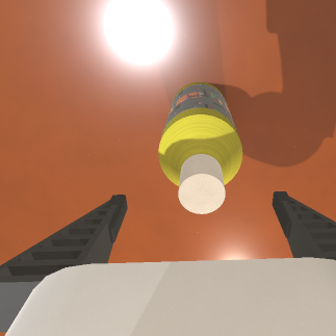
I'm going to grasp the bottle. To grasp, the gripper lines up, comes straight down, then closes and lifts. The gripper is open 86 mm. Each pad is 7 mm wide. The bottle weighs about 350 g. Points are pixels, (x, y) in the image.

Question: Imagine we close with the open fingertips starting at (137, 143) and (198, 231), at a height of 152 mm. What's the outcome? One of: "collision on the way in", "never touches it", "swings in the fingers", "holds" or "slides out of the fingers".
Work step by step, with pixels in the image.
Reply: Way in: clear.
Between the pads: nothing. They close 7 mm to the side of it.
Answer: never touches it
